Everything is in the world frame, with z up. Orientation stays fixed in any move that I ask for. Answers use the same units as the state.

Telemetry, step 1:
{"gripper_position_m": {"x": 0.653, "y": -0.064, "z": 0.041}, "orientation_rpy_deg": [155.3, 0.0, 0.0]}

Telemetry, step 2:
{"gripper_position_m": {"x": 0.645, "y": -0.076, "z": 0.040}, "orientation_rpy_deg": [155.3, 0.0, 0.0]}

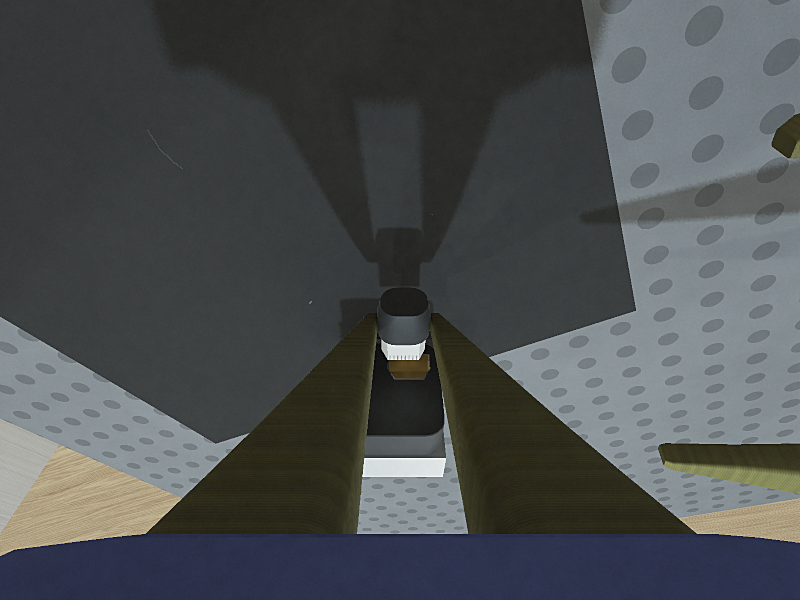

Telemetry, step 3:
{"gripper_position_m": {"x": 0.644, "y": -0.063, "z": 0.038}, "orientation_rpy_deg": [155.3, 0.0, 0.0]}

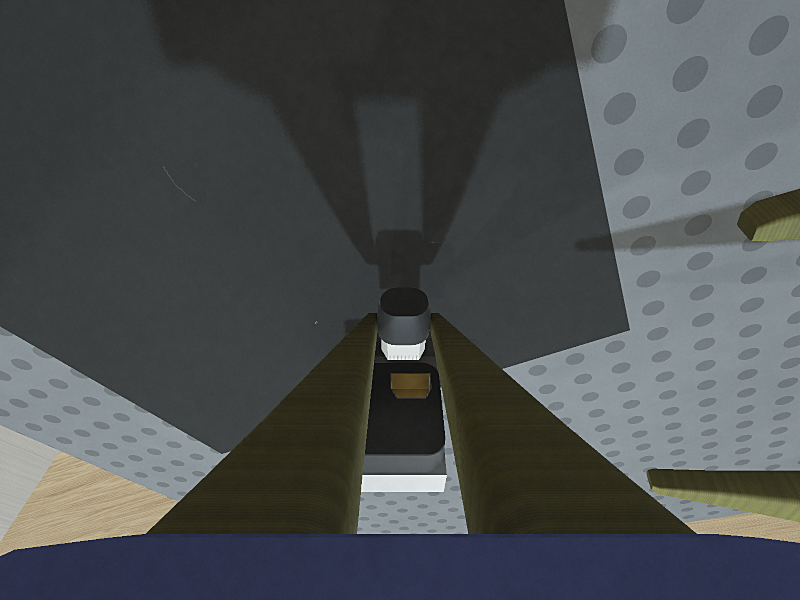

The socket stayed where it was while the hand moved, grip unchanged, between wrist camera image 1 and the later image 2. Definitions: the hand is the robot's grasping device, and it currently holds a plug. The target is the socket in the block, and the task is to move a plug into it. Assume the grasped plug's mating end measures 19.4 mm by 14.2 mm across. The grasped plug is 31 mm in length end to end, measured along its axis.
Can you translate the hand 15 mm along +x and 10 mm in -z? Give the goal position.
{"x": 0.659, "y": -0.063, "z": 0.028}
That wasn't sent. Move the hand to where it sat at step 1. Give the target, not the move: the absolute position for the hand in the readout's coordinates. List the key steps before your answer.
Now at {"x": 0.644, "y": -0.063, "z": 0.038}
Move by {"x": 0.009, "y": -0.001, "z": 0.003}
x: 0.644 + 0.009 = 0.653
y: -0.063 - 0.001 = -0.064
z: 0.038 + 0.003 = 0.041
Answer: {"x": 0.653, "y": -0.064, "z": 0.041}
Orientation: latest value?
[155.3, 0.0, 0.0]
